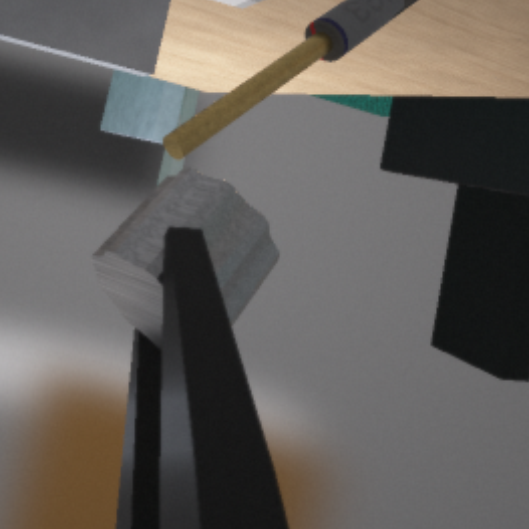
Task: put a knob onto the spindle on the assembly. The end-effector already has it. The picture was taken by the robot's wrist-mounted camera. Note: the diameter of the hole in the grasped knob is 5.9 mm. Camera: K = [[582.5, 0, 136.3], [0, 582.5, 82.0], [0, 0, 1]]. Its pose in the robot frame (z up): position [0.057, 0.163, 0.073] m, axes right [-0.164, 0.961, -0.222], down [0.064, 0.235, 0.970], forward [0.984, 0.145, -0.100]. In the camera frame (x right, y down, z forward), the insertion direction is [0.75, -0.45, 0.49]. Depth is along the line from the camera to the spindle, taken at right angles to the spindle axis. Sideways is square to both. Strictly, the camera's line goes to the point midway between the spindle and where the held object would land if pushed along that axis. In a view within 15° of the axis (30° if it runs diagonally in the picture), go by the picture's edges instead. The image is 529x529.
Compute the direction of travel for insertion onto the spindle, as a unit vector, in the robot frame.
[0.33, 0.68, -0.65]
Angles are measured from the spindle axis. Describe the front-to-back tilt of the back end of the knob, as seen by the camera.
Leaning toward the camera
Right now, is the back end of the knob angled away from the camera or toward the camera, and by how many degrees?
Toward the camera, 2 degrees
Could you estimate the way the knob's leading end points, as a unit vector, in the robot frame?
[0.40, 0.56, -0.73]
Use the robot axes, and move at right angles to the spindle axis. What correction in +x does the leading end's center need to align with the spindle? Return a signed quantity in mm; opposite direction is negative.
10.4
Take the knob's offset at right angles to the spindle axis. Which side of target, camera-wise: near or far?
Near.
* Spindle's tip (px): (172,147)
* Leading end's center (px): (219,220)
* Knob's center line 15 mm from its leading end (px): (168,282)
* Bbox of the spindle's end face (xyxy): [163, 135, 182, 160]
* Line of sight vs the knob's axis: 61°
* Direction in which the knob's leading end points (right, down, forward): [0.63, -0.55, 0.55]
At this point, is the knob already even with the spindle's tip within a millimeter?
No
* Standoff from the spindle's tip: 5.5 mm
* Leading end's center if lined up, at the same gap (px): (152,162)
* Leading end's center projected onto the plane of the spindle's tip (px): (239,203)
